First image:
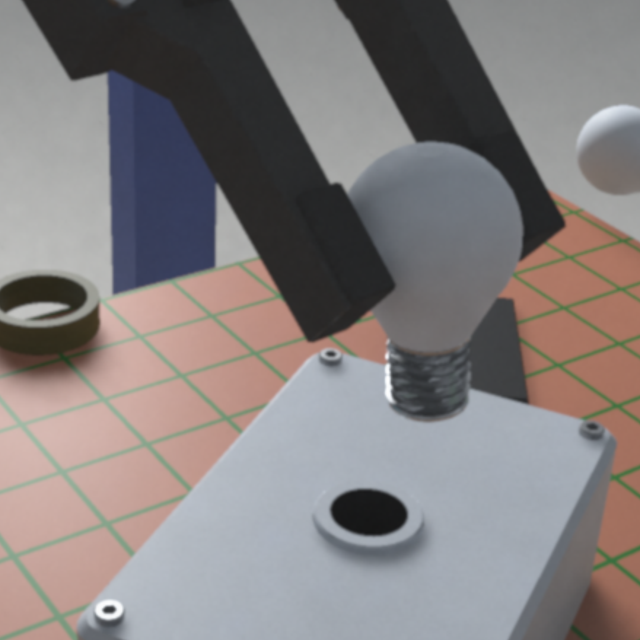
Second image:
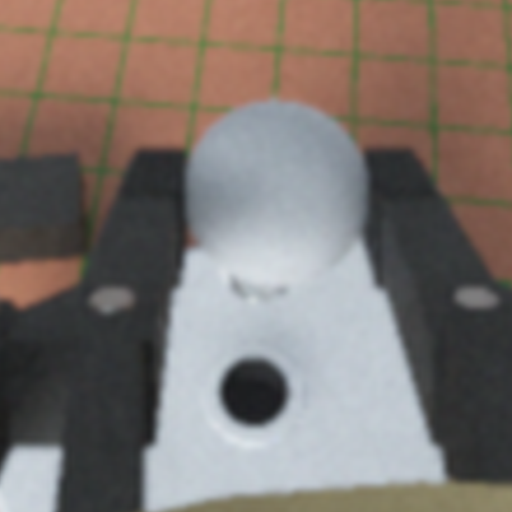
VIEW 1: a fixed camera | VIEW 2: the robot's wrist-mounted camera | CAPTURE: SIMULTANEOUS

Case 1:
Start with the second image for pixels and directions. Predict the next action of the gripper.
Tilt the grasped light bulb's top 4° left and 3° away from the camera, pivoting on its bottom. Shift the grasped light bulb 12.1 mm towards the camera. Then guide it straight in.
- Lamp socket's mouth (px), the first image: (369, 512)
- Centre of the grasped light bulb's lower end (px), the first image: (427, 400)
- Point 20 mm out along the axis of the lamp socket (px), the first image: (376, 422)
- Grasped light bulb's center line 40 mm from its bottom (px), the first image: (429, 183)
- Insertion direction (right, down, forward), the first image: [-0.04, 0.85, 0.53]
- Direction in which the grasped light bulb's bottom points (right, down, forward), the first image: [0.04, 0.85, 0.53]
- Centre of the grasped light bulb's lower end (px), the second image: (258, 267)
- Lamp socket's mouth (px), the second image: (253, 391)
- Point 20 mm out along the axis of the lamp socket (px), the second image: (255, 355)
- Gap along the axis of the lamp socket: 31.3 mm
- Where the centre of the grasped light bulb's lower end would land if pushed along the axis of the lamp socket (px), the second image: (255, 332)
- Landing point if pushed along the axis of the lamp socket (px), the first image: (411, 547)

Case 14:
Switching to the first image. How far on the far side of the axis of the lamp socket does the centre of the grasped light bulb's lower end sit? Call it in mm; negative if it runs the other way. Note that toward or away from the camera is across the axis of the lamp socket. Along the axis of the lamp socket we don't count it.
-8.9

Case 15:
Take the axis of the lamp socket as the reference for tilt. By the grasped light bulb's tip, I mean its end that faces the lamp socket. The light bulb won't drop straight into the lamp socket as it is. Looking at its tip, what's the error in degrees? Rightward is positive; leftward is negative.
+5°

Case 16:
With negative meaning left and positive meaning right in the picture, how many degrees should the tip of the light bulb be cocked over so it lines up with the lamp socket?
-5°

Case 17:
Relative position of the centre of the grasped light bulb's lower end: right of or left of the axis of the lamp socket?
Right

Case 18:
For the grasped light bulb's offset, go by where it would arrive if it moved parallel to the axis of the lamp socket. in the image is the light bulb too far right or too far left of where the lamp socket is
too far right
